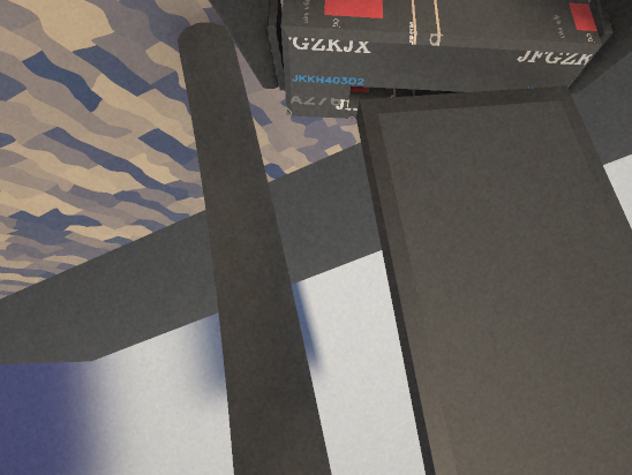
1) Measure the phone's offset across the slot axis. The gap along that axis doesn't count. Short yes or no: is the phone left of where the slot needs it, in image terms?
No

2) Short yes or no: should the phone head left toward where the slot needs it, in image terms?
Yes

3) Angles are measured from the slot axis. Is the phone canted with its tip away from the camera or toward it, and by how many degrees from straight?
Tip toward the camera, 3°

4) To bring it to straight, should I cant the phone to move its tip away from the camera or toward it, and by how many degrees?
Tip away from the camera, 3°

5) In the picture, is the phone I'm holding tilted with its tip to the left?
Yes

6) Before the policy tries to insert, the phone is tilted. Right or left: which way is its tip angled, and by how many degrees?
Left, 8 degrees

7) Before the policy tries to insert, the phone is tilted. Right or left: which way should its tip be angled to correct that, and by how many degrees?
Right, 8 degrees

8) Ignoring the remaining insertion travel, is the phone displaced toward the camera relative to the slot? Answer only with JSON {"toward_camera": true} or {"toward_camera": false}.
{"toward_camera": true}

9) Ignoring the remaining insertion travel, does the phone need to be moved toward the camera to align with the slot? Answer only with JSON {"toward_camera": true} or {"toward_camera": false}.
{"toward_camera": false}
